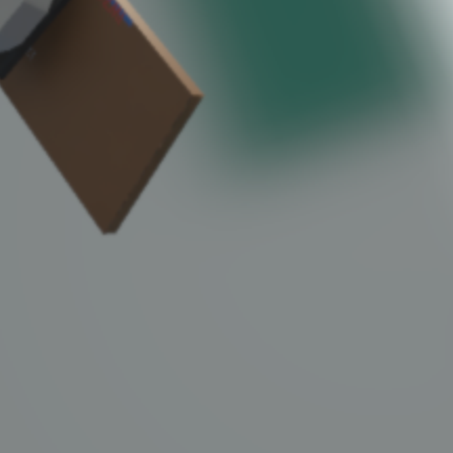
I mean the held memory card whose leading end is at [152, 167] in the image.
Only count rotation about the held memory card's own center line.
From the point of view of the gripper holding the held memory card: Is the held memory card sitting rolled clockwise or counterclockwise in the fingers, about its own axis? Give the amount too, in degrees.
Clockwise, 14°
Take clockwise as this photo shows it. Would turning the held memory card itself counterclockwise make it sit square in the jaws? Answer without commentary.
No
